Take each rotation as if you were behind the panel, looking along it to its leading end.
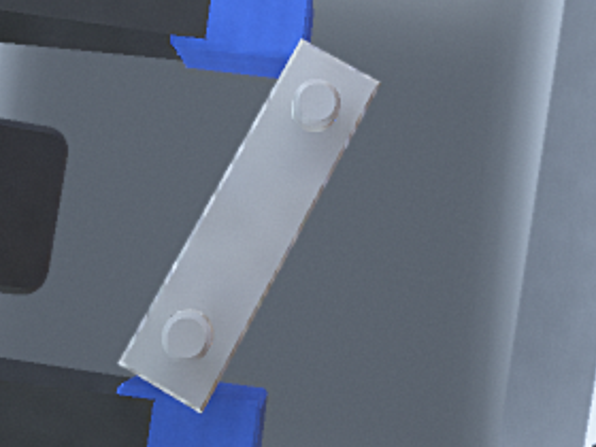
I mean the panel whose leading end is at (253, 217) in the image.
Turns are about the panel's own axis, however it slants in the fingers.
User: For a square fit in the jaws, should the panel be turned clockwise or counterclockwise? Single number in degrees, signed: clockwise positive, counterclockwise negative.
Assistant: 22
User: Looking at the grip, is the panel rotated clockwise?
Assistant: no
